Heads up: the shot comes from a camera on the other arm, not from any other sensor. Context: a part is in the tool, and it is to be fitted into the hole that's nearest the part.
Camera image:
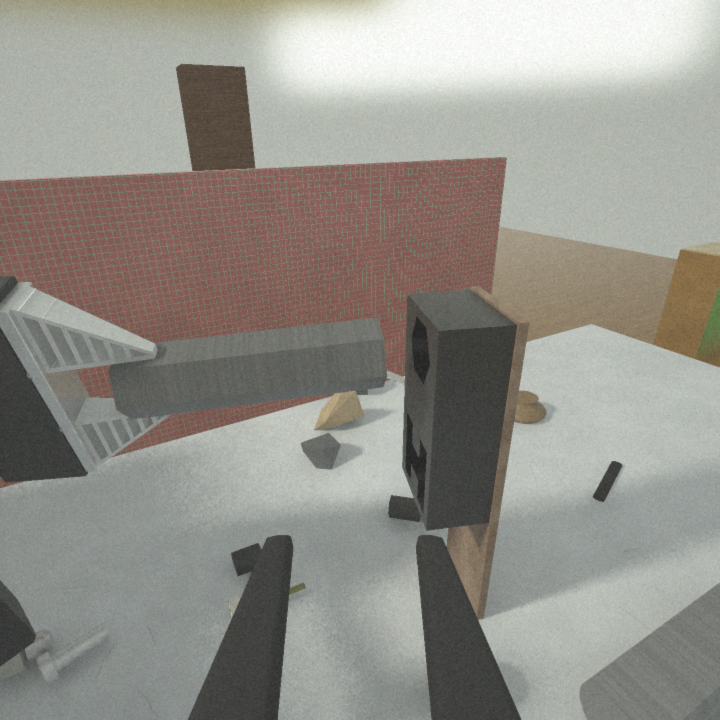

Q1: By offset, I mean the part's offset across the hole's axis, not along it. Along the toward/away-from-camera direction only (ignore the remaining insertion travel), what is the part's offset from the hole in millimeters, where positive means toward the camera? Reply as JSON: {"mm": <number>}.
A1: {"mm": 3.2}
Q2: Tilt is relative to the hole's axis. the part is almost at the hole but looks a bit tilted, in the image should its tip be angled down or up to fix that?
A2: its tip should be angled down.
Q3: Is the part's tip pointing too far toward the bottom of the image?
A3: No
